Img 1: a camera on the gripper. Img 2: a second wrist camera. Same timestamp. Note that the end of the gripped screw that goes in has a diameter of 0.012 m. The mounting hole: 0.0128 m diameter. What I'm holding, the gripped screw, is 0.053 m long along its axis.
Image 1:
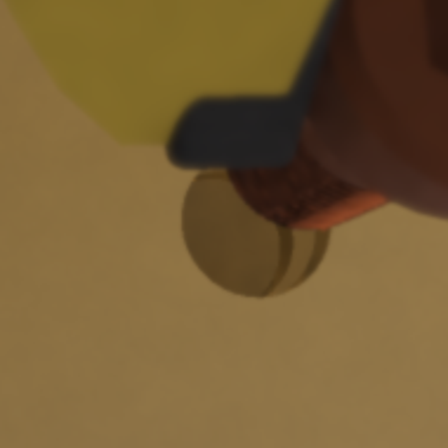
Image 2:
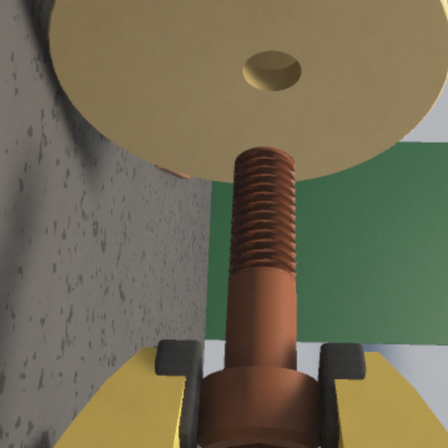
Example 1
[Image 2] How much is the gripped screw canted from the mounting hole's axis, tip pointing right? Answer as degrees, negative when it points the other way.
-0.2
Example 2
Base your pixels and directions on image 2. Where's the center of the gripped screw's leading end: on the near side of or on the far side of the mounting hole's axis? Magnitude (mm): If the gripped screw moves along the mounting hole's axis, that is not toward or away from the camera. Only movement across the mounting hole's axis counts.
near side, 3 mm
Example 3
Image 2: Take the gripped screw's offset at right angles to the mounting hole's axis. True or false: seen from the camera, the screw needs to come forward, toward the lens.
False
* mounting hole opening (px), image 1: [256, 221]
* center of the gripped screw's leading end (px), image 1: [301, 151]
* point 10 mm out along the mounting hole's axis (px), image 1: [278, 209]
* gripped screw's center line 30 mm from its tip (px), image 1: [403, 84]
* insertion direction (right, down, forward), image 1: [-0.02, 0.22, 0.97]
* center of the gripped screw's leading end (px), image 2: [264, 163]
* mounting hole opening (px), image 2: [272, 71]
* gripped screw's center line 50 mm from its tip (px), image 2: [258, 433]
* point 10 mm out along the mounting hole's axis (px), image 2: [271, 106]
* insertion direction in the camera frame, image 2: [0.02, -0.82, 0.57]
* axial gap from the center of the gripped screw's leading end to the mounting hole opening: 26 mm
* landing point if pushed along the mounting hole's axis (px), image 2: [266, 63]
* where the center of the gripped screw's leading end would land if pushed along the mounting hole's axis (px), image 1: [239, 191]
